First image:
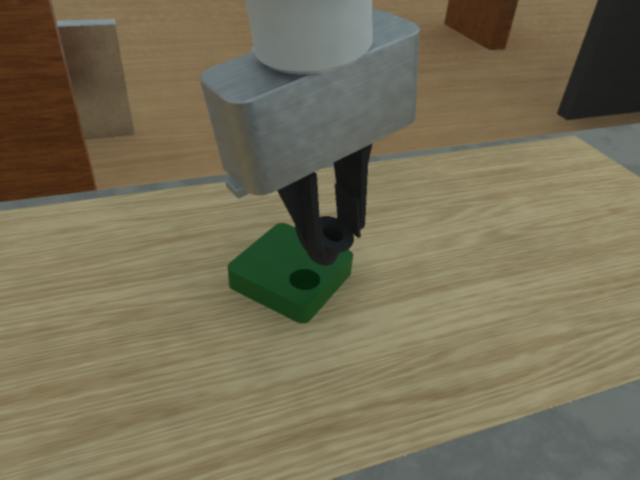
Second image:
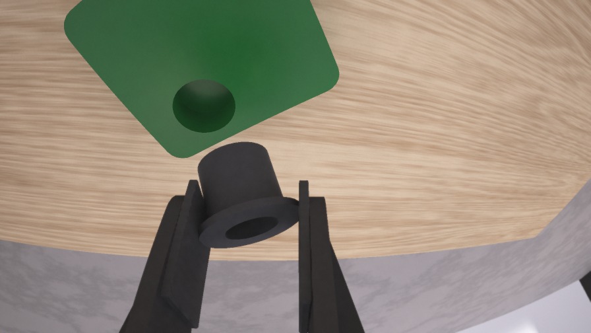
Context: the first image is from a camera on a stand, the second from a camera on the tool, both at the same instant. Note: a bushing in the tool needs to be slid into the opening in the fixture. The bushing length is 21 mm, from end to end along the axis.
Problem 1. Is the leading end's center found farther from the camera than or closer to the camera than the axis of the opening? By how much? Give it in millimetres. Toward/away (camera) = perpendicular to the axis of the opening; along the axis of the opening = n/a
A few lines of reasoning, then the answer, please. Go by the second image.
The second image: leading end at [233, 163], opening at [203, 107]
The first image: leading end at [321, 252], opening at [304, 279]
Let g be the gap along the axis, d the offset away from the second image's camera, and s the offset to the right in the second image
s ≈ 9.8 mm
In the second image it looks 16.1 mm out along the axis: 0.55 g + 0.83 d - 0.07 s = 16.1
In the first image it looks 18.5 mm out along the axis: 0.74 g - 0.6 d + 0.3 s = 18.5
Solving: g = 24.3 mm, d = 4.1 mm
Answer: Farther, 4.1 mm
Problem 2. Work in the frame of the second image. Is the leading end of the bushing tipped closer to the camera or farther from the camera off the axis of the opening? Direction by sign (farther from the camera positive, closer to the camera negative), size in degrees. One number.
-16
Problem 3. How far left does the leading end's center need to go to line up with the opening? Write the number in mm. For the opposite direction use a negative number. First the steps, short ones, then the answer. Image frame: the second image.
Leading end at [233, 163], opening at [203, 107]
Gap along the axis ≈ 24.3 mm
Pushed straight in, it lands at [231, 117]
Its miss has a component of 27.5 px right
Scale that way ≈ 2.8 px/mm
Offset = 27.5 / 2.8 = 9.8 mm
Answer: 9.8
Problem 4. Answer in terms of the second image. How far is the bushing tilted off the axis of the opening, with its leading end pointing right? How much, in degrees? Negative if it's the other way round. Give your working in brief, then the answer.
Leading end at [233, 163]
20 mm back along its center line: [250, 224]
If it were straight, that would be at [236, 216]
The difference has a component of 15.1 px right
At about 3.72 px/mm, that's 15.1 / 3.72 = 4.1 mm
Its back end leans asin(4.1 / 20) = 12° that way, so its leading end points left
Answer: -12
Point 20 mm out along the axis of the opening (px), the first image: [305, 257]
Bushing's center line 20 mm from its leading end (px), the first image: [332, 234]
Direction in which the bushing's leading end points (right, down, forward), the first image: [-0.35, 0.64, 0.69]
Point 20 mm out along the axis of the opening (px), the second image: [201, 144]
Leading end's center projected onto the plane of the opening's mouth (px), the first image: [319, 279]
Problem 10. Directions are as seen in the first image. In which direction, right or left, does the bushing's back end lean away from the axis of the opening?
Right
